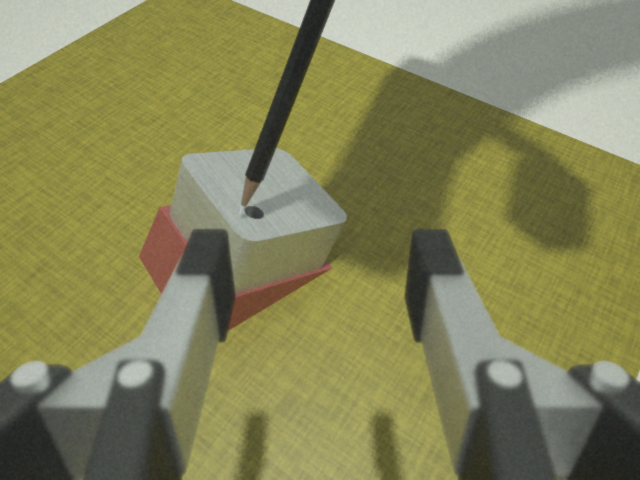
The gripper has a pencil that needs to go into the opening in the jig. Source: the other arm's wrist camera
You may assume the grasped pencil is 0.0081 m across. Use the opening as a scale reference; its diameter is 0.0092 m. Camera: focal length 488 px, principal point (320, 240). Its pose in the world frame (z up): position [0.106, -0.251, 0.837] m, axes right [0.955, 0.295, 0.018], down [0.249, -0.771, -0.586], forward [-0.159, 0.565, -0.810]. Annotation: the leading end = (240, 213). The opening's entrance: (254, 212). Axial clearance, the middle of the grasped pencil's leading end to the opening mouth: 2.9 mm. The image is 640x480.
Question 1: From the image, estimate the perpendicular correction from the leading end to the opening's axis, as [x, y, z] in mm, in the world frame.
[3.6, 8.2, -4.0]
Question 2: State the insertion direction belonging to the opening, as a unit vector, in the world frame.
[-0.25, -0.33, -0.91]
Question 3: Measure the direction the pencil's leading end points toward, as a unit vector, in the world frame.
[-0.26, -0.42, -0.87]
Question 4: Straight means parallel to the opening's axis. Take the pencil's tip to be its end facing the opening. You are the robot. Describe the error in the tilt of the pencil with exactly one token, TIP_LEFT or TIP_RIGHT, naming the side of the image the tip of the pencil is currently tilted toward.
TIP_LEFT
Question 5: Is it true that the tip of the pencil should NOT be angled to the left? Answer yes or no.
yes
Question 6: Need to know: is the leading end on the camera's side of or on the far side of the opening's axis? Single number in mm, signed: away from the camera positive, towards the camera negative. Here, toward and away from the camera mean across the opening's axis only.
-8
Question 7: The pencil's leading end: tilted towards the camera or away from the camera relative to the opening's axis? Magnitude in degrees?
Towards, 5°
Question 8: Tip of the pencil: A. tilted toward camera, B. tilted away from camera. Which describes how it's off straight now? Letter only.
A
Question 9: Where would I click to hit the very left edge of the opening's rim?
(244, 208)
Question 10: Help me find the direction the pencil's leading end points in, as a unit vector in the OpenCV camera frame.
[-0.39, 0.77, 0.51]
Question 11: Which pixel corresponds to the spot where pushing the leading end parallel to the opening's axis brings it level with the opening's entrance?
(238, 218)
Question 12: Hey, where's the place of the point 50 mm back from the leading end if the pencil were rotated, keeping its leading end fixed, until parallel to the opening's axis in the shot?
(275, 111)
